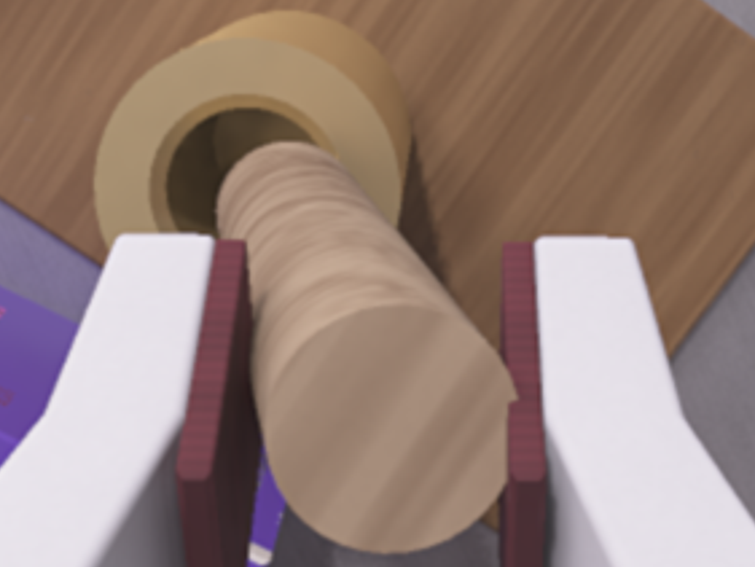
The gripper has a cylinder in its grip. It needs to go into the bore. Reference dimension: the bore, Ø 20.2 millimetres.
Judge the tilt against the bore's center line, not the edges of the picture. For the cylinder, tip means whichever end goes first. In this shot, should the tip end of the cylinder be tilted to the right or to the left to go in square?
It should be tilted to the right.
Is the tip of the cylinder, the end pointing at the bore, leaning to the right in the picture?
No
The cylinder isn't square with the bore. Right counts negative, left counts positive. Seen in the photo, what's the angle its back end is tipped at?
-9°
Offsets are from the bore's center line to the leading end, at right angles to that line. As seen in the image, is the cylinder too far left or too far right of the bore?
Too far right
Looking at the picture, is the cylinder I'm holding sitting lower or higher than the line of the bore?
lower
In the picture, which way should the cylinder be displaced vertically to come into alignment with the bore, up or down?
Up
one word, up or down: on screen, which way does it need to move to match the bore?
up
